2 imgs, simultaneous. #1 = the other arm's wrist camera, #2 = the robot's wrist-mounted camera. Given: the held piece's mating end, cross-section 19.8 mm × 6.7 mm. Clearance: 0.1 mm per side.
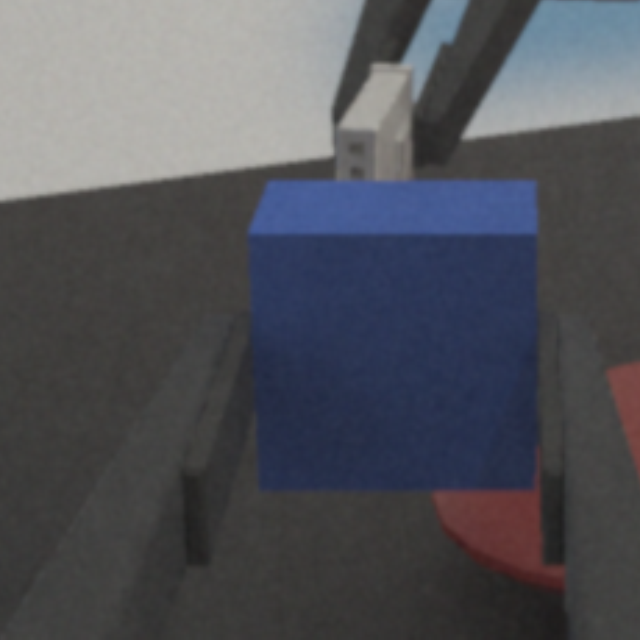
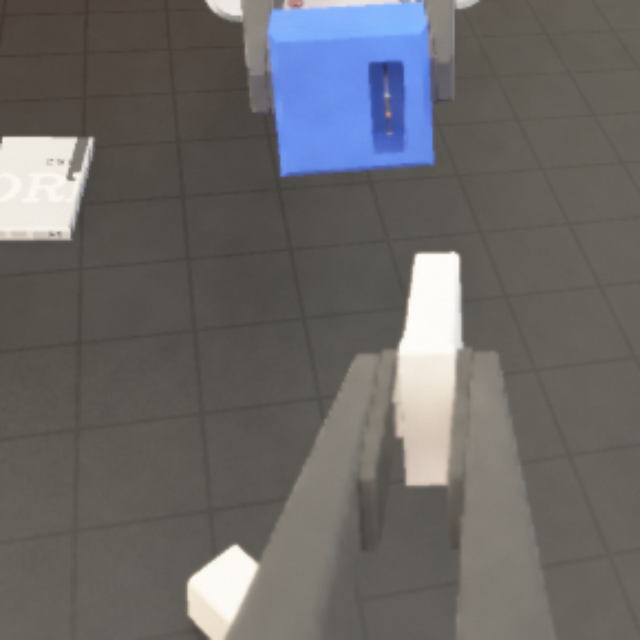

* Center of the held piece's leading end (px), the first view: (357, 186)
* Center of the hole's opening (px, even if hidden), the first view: (348, 307)
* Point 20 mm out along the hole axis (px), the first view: (364, 235)
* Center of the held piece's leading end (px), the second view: (439, 307)
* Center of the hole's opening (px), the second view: (388, 107)
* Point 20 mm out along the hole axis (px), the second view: (392, 148)
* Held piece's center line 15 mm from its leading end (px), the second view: (434, 362)
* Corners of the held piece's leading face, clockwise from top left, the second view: (415, 253), (458, 252), (462, 360), (421, 361)
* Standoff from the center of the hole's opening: 59.7 mm
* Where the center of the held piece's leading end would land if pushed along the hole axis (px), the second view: (415, 151)
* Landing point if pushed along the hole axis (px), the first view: (309, 383)
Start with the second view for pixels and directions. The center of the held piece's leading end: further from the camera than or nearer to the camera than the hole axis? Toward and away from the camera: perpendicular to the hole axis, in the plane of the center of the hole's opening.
Further
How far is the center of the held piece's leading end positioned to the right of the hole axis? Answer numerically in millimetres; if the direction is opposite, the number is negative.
4.2
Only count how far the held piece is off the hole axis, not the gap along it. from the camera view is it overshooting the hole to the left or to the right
to the right
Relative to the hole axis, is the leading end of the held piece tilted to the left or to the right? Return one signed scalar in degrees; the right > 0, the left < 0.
7.5
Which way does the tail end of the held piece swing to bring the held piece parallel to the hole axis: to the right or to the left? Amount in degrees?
Right, 7.5°
